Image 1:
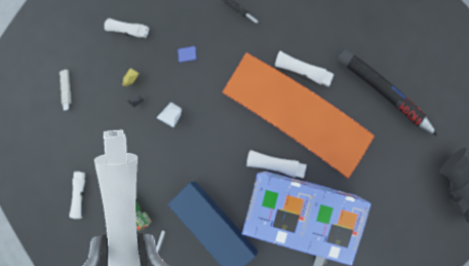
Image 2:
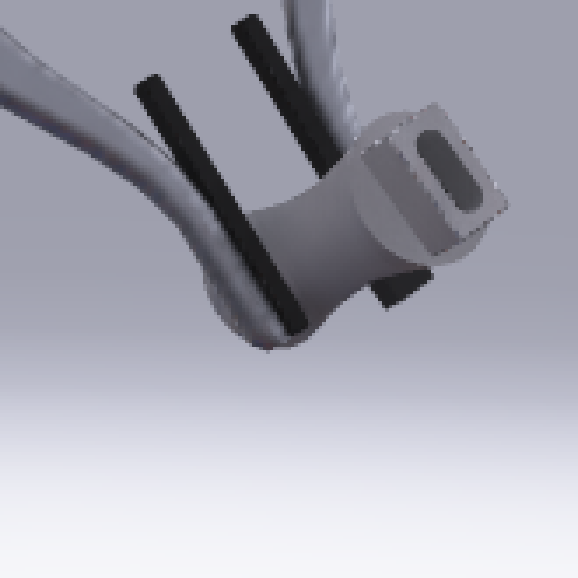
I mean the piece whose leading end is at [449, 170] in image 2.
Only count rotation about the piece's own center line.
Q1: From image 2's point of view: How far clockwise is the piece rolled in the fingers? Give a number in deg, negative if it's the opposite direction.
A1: -4
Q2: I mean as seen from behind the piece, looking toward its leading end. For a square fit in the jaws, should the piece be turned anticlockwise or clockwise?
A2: Anticlockwise
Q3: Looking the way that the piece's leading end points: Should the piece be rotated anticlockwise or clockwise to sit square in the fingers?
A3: Anticlockwise
